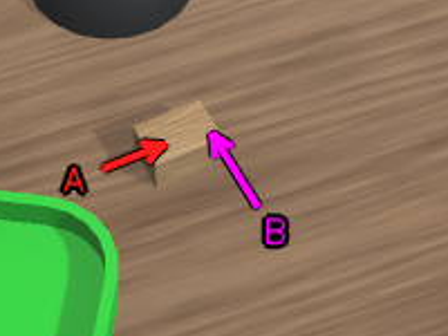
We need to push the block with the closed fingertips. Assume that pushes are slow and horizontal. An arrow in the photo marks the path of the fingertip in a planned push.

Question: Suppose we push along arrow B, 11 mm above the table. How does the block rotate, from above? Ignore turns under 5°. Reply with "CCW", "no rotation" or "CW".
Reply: CCW
